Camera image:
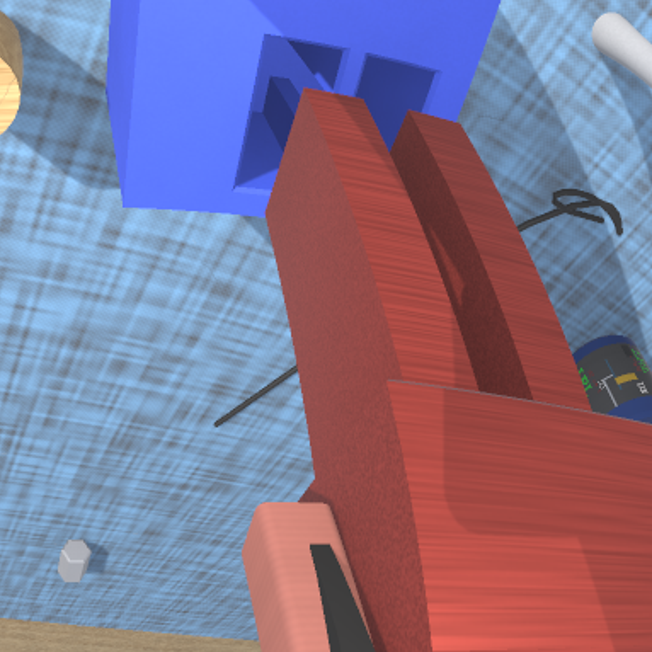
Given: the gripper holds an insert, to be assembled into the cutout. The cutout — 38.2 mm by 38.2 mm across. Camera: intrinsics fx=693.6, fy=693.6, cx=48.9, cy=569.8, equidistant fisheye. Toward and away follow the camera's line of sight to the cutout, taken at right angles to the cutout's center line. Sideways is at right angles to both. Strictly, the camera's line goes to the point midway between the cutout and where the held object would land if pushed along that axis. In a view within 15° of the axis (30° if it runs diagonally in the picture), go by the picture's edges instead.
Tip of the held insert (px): [358, 163]
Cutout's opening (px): [335, 129]
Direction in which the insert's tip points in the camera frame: [0.03, -0.95, 0.33]
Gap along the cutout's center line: 11.7 mm
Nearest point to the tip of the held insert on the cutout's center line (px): [352, 155]
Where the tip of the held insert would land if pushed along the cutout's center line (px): [341, 137]

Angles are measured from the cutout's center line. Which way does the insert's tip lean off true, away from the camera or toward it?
Toward

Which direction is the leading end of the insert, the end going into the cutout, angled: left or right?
right

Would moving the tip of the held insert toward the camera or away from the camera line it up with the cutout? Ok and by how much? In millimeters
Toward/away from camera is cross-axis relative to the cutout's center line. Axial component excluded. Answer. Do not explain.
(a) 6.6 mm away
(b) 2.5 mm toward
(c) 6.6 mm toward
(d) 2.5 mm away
b

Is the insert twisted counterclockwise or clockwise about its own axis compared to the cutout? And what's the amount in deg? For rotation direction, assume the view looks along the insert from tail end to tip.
0.0 degrees
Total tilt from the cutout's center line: 7.6 degrees
